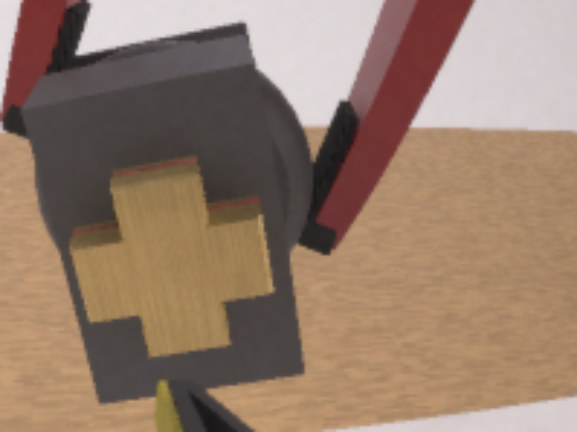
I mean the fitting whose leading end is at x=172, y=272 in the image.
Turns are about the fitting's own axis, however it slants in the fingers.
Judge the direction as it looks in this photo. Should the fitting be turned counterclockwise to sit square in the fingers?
no
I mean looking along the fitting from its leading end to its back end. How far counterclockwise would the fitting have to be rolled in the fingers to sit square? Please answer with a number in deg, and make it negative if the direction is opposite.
-32
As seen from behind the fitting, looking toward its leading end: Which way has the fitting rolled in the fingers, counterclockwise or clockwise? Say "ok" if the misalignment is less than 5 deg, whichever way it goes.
clockwise
